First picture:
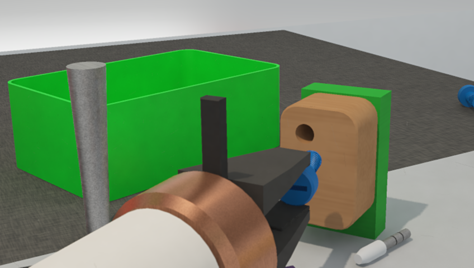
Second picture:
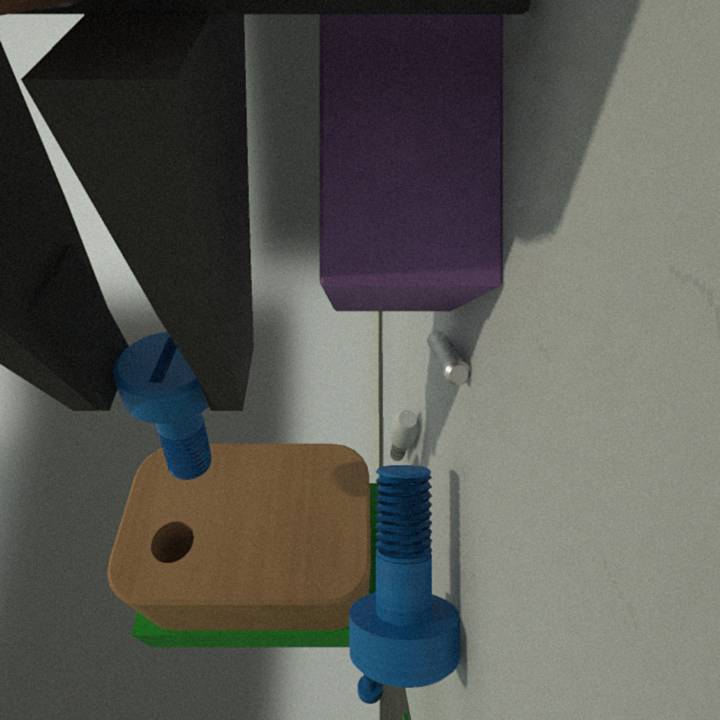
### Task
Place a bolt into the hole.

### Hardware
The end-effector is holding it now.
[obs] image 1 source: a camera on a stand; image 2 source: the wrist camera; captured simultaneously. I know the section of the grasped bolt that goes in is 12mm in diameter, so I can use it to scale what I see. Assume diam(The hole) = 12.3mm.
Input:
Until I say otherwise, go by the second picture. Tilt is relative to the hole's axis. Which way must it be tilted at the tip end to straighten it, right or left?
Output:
right

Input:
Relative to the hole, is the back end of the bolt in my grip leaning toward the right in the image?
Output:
Yes

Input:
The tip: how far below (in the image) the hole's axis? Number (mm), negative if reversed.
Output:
-15

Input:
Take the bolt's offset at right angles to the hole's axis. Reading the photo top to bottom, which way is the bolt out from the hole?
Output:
Toward the top

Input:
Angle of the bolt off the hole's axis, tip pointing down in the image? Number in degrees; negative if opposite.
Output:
10

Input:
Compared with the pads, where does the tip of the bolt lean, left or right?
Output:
Left

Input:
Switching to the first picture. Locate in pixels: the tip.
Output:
[312, 159]

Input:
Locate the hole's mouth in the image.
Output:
[304, 133]

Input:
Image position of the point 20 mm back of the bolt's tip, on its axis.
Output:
[302, 173]

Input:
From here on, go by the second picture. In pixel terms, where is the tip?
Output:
[190, 463]

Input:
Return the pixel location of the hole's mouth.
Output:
[172, 541]

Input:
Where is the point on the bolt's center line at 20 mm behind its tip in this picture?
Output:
[178, 415]

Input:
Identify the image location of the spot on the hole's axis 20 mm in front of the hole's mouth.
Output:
[150, 514]

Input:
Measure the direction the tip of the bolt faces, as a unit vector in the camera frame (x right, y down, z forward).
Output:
[-0.07, 0.75, 0.66]

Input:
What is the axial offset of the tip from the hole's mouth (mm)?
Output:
21

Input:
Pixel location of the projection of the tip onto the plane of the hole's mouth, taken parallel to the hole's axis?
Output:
[207, 495]

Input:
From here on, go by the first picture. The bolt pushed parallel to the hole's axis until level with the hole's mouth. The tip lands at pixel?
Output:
[326, 149]

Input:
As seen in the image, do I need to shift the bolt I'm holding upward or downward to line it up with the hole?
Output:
upward

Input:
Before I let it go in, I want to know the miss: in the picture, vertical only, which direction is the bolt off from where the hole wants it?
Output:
Down
